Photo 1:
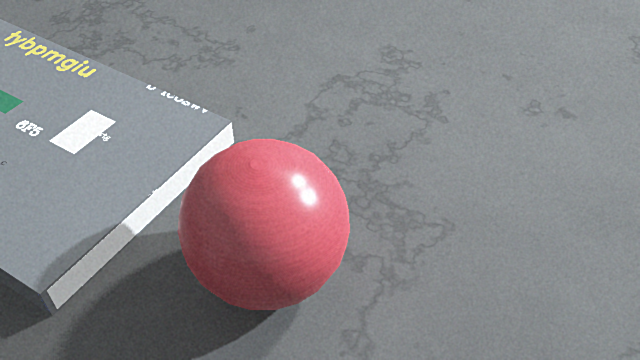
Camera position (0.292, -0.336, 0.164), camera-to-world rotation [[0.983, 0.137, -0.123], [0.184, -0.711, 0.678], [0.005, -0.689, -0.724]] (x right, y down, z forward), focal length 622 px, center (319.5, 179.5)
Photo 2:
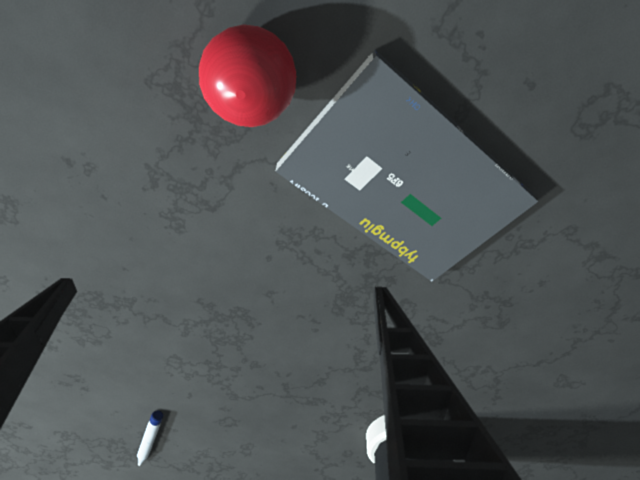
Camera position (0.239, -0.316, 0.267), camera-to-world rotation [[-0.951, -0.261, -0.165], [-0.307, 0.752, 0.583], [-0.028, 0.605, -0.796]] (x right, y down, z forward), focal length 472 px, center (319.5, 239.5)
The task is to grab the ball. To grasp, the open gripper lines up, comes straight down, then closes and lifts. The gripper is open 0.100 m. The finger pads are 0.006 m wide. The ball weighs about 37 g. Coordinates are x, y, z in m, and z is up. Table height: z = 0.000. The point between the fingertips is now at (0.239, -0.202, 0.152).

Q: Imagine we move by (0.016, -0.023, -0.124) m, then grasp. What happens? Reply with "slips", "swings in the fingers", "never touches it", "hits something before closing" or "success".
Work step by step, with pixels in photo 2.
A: Open fingertips: (149, 79) and (346, 83)
Their height above the table: 0.028 m
Way in: clear.
The fingers overlap it by 0.021 m from their tips.
Width at the pads: 0.048 m
Once gripped, the pads press on it about 10° from head-on.
Weight: about 37 g
Center of mass: (248, 77), 0.001 m horizontally from the middle of where it's gripped
The pads can hold that.
Answer: success
